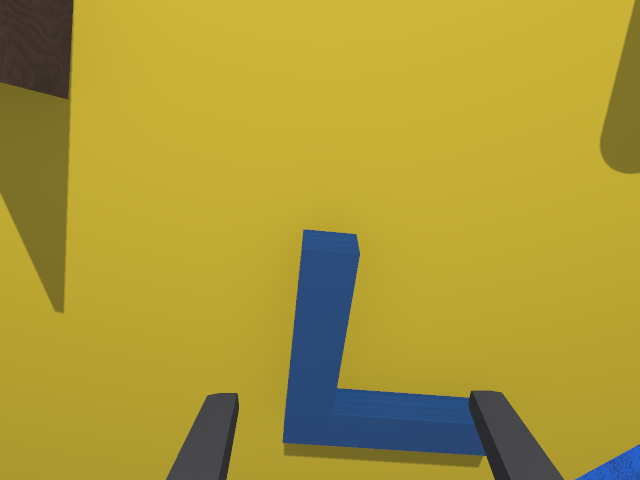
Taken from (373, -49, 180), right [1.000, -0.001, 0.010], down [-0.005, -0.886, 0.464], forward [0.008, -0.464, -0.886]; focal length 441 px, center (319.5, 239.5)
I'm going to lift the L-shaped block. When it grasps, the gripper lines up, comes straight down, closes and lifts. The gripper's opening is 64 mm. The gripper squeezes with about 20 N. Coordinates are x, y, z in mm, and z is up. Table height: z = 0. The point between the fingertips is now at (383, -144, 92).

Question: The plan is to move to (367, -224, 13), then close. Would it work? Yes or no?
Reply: Yes

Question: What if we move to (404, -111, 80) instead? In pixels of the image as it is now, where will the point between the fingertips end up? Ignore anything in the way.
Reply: (432, 273)

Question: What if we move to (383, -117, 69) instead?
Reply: (351, 271)

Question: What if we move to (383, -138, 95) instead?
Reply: (355, 389)

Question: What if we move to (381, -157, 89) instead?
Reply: (345, 421)
